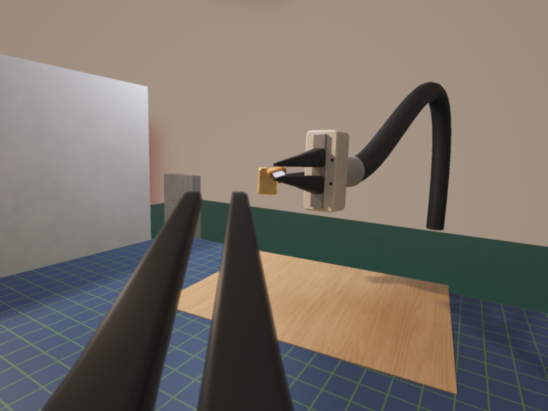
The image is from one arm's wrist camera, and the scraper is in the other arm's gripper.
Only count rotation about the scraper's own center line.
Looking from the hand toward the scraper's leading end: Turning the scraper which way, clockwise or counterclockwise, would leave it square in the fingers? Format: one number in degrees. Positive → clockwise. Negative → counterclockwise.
-19
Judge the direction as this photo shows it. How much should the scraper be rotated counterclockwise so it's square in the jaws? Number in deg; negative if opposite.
-19
